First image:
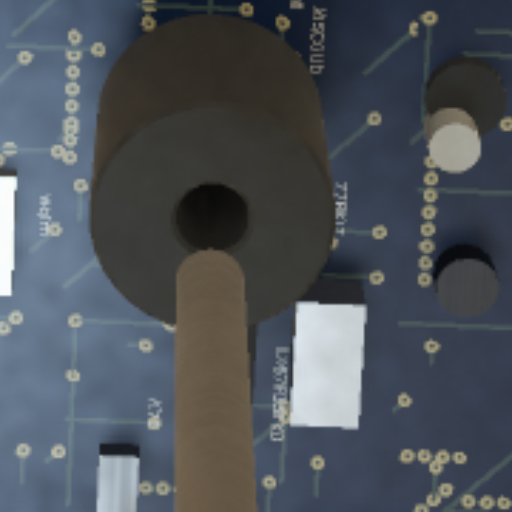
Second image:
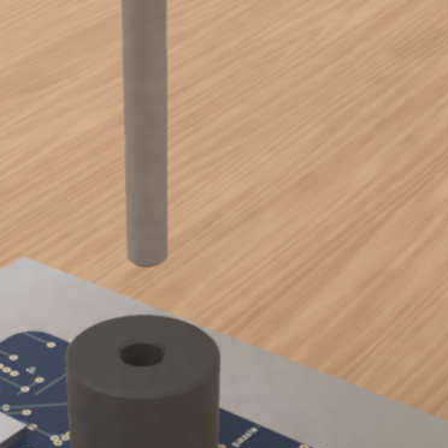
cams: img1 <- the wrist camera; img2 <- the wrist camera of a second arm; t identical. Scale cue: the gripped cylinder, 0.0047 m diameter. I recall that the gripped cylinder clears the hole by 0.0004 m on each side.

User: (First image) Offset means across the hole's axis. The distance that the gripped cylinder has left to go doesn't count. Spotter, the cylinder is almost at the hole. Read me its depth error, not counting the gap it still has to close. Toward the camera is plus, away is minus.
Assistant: +1.8 mm
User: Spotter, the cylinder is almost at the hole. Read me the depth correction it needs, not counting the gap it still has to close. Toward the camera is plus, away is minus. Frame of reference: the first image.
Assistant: -1.8 mm
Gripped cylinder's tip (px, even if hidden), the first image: [209, 277]
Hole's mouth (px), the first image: [212, 219]
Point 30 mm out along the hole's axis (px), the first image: [219, 457]
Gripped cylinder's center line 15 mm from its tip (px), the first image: [213, 400]
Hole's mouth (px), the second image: [142, 352]
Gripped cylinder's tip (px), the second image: [147, 259]
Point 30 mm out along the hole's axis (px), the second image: [138, 119]
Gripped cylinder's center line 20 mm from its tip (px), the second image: [145, 97]
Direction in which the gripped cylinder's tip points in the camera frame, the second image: [0.10, 0.85, 0.51]
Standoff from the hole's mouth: 11.8 mm
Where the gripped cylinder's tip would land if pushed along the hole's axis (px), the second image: [148, 344]
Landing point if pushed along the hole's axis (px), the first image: [207, 196]
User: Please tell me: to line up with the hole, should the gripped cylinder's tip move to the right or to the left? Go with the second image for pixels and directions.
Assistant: Left
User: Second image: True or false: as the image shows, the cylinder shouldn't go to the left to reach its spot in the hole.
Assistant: False
